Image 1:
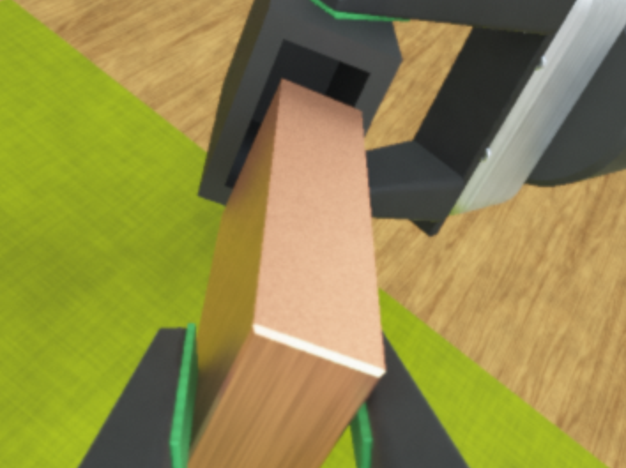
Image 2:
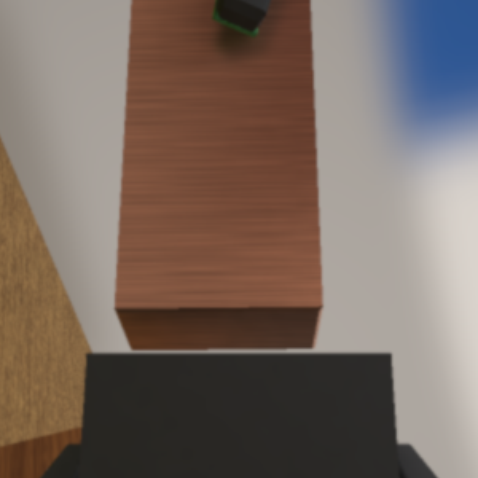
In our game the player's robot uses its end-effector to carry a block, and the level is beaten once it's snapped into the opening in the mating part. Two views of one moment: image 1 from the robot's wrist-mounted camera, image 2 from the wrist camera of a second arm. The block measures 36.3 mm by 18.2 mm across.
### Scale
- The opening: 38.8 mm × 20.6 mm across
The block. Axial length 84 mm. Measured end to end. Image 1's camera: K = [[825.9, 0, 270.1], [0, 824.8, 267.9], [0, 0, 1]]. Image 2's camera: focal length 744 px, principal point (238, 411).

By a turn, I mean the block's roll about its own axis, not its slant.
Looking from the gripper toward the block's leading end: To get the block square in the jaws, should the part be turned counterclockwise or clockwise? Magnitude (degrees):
Counterclockwise, 23 degrees
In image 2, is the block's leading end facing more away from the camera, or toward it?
Toward
